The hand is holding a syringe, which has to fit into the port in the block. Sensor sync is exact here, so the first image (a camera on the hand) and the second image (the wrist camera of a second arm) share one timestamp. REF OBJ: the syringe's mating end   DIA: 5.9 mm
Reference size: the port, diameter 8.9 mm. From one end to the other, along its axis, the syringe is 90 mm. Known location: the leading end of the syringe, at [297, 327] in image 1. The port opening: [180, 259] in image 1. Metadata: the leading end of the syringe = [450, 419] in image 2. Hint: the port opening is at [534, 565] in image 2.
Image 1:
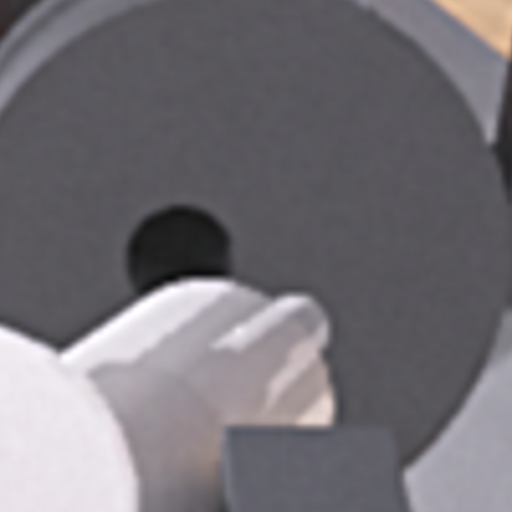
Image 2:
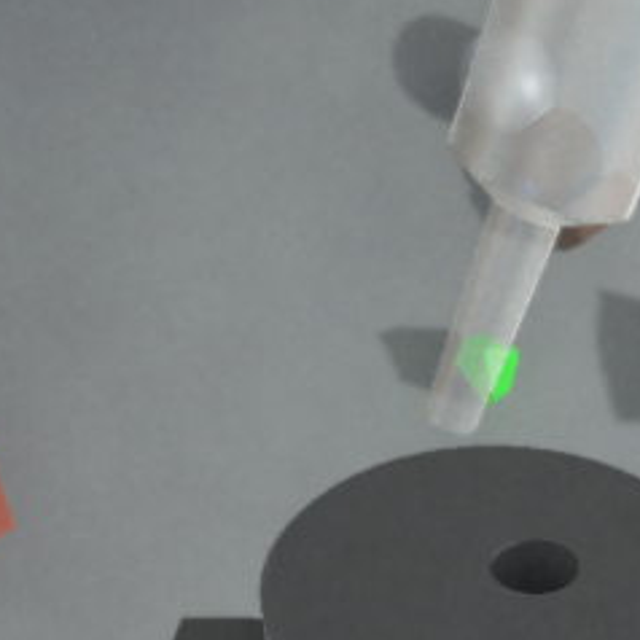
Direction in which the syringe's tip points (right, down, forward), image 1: [0.34, -0.25, 0.91]
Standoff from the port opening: 16 mm
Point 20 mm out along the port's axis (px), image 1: [195, 311]
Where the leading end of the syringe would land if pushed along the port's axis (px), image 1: [277, 285]
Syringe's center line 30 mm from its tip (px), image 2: [571, 94]
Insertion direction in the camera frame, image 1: [0.01, -0.26, 0.97]
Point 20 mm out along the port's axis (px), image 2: [540, 385]
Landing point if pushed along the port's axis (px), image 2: [452, 560]
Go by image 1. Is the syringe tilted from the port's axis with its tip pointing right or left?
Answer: Right
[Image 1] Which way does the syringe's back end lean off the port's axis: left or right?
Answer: Left
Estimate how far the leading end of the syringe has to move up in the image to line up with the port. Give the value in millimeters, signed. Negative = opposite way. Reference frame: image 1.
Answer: +2
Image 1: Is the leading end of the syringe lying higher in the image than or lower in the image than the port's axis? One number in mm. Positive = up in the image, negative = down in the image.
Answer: -2
